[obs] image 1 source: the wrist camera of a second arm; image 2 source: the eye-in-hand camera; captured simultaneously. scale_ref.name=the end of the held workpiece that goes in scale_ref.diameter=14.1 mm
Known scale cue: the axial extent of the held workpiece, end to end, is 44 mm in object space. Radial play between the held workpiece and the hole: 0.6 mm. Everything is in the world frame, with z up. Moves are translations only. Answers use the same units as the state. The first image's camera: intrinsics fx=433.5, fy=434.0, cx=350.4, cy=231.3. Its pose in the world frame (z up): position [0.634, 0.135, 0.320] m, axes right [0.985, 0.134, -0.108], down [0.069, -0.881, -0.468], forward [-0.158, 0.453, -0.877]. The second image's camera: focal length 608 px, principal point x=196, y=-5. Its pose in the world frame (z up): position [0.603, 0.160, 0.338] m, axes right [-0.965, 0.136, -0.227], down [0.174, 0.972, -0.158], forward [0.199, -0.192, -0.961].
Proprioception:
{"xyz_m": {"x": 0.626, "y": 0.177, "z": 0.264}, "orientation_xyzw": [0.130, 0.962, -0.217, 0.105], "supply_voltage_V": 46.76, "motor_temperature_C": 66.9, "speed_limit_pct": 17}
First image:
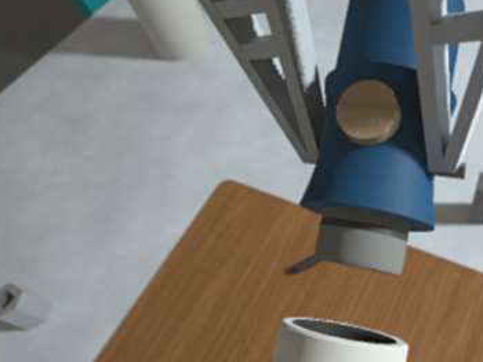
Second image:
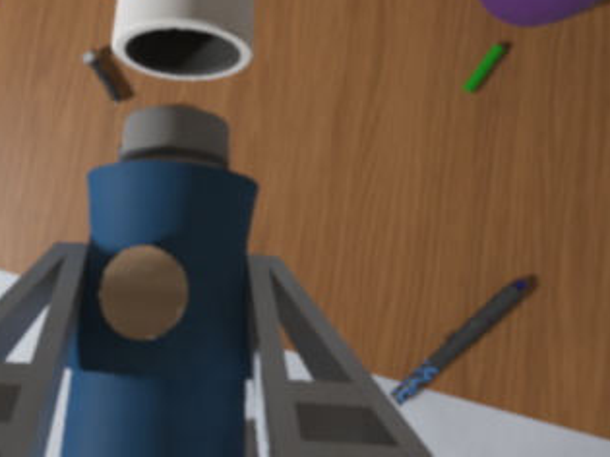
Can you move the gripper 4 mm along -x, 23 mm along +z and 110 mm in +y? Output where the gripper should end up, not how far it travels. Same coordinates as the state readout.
{"x": 0.622, "y": 0.287, "z": 0.287}
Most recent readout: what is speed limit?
17%
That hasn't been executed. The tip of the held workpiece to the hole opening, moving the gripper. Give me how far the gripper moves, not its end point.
{"x": -0.001, "y": -0.009, "z": -0.004}
